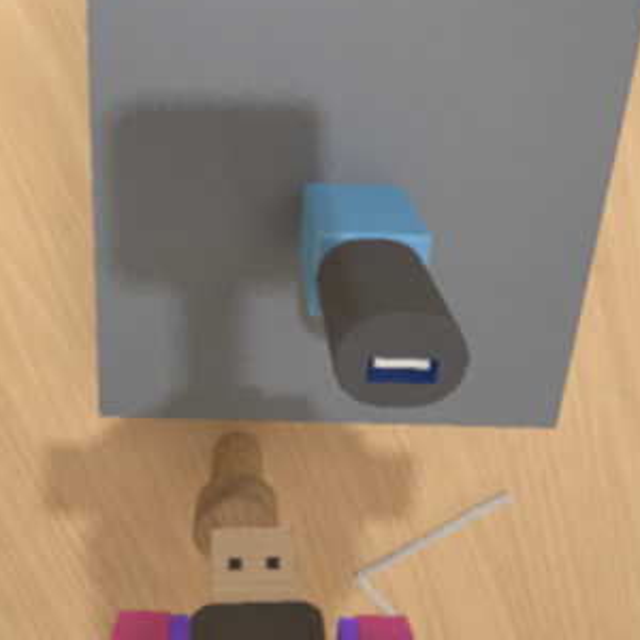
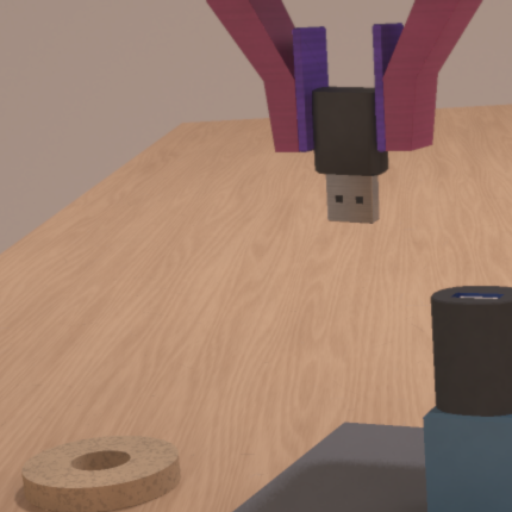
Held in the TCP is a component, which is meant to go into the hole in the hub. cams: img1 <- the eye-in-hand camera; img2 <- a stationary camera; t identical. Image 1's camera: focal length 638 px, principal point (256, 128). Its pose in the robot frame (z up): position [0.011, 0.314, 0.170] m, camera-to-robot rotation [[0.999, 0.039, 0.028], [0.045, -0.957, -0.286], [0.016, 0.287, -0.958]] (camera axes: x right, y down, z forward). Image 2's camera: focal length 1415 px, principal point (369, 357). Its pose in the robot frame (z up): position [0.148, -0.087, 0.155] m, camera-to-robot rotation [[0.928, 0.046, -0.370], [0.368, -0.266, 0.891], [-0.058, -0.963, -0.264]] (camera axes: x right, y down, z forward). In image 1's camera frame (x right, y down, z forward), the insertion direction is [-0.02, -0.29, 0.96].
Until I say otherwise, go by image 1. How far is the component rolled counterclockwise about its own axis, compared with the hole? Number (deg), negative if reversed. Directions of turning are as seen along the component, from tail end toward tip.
0
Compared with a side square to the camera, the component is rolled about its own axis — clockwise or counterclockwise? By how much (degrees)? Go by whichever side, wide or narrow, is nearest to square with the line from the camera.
5° clockwise
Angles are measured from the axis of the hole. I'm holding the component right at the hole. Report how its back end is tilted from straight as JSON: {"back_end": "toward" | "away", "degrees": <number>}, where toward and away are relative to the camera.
{"back_end": "away", "degrees": 3}
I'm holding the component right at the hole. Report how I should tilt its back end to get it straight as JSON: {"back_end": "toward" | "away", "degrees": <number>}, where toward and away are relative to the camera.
{"back_end": "toward", "degrees": 3}
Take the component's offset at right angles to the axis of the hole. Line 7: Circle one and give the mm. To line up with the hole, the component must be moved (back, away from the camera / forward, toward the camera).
Forward, toward the camera, 8 mm
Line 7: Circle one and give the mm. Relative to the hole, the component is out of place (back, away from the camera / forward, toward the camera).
Back, away from the camera, 8 mm
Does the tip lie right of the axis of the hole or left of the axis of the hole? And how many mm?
29 mm left
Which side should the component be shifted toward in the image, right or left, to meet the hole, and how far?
Right, 29 mm
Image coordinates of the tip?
(251, 537)
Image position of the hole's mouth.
(402, 371)
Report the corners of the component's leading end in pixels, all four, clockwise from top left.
(211, 527), (291, 525), (289, 547), (210, 549)
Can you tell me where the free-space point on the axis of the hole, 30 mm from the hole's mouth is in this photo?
(456, 520)
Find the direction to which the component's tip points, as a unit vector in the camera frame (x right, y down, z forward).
[-0.06, -0.34, 0.94]
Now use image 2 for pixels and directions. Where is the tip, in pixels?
(353, 220)
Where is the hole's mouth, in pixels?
(477, 295)
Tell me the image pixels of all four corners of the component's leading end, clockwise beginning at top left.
(327, 221), (334, 217), (380, 219), (373, 224)
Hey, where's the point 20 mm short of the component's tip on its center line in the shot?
(350, 138)
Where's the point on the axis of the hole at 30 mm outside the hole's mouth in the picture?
(472, 175)
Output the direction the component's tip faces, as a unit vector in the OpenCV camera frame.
[0.03, 0.95, 0.32]
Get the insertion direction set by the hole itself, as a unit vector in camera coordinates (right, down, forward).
[0.06, 0.96, 0.26]
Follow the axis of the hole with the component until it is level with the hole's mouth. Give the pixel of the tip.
(358, 305)
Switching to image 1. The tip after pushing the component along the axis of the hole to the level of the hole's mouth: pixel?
(250, 432)
